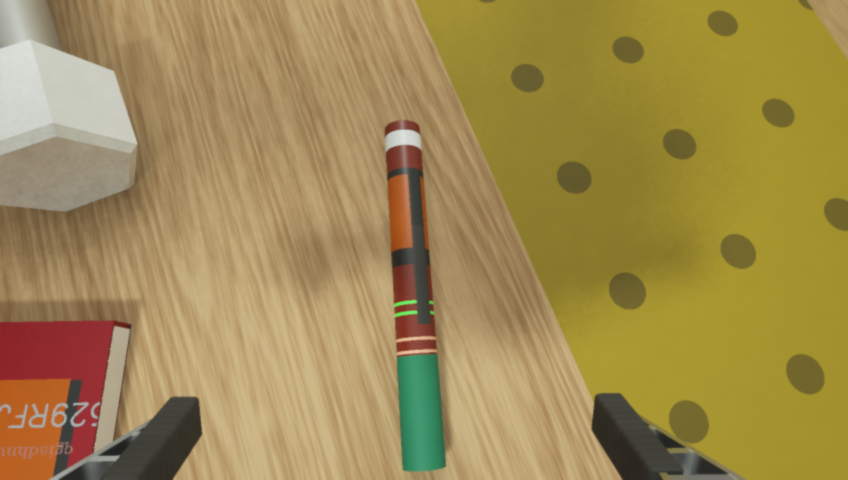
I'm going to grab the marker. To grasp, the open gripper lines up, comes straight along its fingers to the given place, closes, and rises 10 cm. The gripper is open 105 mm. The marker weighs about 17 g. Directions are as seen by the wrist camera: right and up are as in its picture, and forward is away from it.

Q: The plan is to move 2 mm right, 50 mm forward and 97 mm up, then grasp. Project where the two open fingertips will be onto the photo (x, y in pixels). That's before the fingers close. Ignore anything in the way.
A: [269, 102] and [551, 108]

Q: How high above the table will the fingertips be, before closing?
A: 45 mm

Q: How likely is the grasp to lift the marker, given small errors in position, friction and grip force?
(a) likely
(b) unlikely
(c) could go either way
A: b

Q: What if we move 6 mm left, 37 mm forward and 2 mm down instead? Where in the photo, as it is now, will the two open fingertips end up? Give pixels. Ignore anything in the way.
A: [234, 381] and [537, 379]

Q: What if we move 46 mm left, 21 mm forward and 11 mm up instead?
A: [82, 353] and [423, 352]
